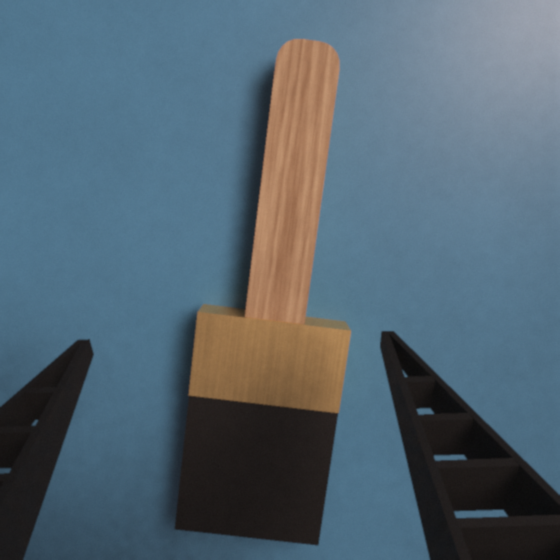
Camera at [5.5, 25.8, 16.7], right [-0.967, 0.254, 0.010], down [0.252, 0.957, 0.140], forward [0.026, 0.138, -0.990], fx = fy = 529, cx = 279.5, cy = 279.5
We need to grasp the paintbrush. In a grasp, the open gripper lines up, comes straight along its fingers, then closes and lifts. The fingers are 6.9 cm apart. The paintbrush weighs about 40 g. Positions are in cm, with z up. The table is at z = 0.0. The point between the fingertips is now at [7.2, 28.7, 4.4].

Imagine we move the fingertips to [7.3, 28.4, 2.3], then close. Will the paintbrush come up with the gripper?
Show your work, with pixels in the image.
Open fingertips: [111, 317] and [359, 310]
Their height above the table: 2.3 cm
Way in: clear.
Between the pads: nothing. They close 1.1 cm short of it.
Answer: No.

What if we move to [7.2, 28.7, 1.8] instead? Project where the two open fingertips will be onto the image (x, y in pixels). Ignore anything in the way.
[123, 322] and [362, 316]

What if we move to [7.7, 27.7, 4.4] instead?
[57, 313] and [349, 304]
